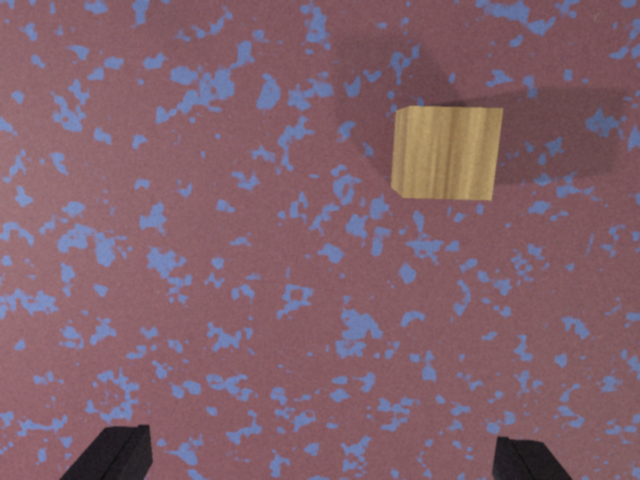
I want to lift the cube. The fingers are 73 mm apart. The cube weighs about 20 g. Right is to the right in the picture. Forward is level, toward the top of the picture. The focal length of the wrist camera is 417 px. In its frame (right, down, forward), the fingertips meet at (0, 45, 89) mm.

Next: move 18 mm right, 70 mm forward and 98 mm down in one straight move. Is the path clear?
No
